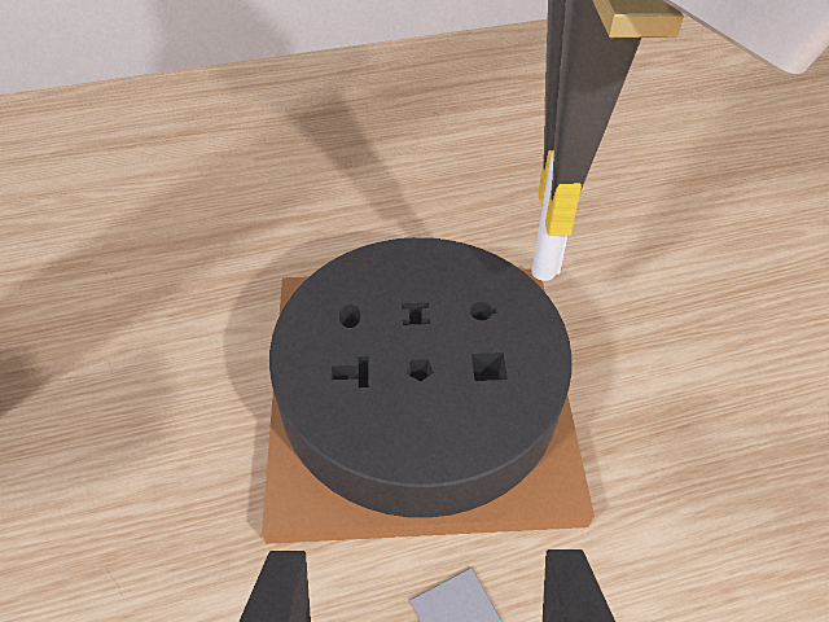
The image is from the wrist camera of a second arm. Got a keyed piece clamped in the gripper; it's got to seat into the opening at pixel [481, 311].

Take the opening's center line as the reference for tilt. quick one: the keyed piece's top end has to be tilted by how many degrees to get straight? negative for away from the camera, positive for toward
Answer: +5°
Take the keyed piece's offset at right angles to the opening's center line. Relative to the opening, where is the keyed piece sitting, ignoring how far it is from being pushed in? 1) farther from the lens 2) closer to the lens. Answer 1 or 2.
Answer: 1
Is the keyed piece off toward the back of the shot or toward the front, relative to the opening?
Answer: Toward the back
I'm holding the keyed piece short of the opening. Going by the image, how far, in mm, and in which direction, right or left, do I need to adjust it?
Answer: 24.0 mm, left
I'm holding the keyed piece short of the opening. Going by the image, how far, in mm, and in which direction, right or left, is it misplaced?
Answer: 24.0 mm, right
